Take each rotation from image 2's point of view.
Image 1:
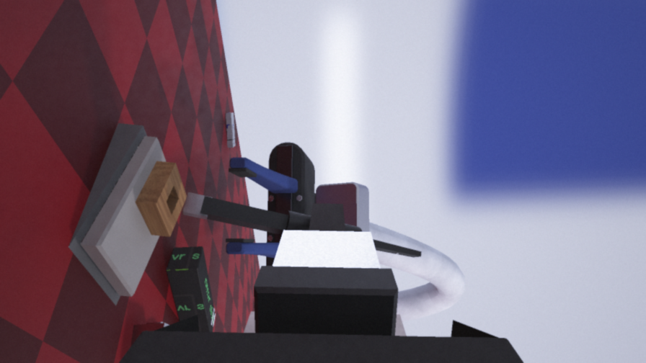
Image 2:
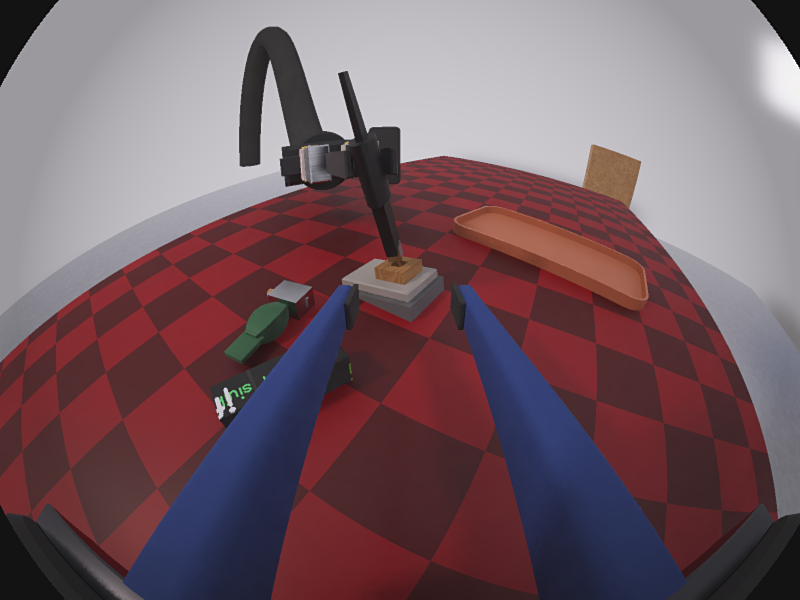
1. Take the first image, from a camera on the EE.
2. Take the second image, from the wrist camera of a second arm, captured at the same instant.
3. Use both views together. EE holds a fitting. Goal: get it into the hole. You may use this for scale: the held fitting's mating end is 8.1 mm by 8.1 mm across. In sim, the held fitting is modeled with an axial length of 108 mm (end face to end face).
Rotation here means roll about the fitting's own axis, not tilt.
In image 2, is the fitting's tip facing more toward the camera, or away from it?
Away
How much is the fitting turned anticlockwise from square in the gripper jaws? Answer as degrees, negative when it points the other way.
-28
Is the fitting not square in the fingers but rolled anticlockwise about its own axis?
No
